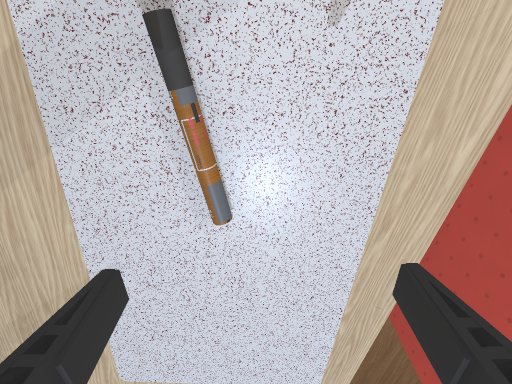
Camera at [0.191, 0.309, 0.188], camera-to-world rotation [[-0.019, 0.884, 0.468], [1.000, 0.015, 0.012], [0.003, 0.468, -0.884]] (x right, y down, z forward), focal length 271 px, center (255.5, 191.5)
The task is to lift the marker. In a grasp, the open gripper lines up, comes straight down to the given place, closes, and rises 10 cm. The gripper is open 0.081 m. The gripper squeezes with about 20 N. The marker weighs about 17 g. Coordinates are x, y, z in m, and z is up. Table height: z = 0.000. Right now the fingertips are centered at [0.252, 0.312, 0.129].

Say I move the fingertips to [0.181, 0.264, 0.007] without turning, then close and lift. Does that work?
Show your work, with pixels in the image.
Open fingertips: [104, 29] and [246, 25]
Their height above the table: 0.007 m
Way in: clear.
The fingers overlap it by 0.009 m from their tips.
Width at the pads: 0.017 m
Once gripped, the pads press on it head-on.
Weight: about 17 g
Center of mass: [195, 133], 0.062 m horizontally from the middle of where it's gripped
The pads can hold that.
Answer: Yes

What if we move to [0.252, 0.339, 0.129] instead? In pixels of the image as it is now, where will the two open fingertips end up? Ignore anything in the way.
[216, 286] and [487, 281]

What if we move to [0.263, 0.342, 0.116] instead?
[231, 279] and [456, 275]
